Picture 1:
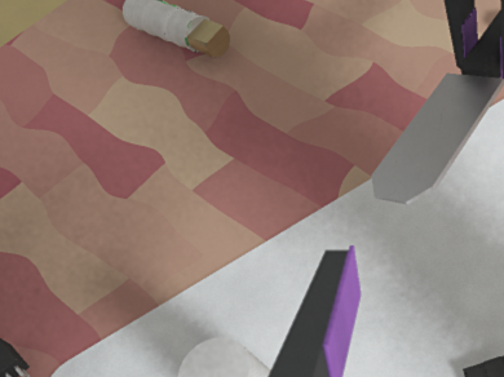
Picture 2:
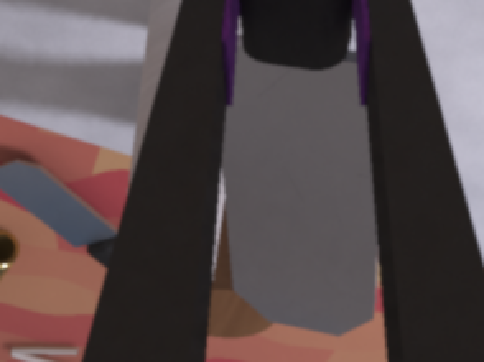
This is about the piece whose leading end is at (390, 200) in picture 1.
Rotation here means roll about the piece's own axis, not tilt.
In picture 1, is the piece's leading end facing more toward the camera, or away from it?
toward
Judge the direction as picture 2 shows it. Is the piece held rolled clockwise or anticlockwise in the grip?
clockwise
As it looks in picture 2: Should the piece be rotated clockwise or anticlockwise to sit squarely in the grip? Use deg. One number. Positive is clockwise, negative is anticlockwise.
-13
